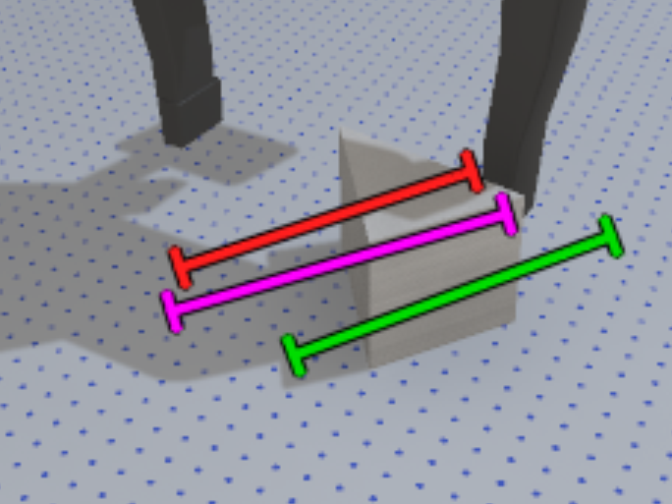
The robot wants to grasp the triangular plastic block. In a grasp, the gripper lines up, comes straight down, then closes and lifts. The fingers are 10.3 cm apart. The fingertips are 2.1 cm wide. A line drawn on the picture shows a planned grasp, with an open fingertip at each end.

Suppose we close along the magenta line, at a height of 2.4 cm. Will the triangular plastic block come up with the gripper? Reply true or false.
true
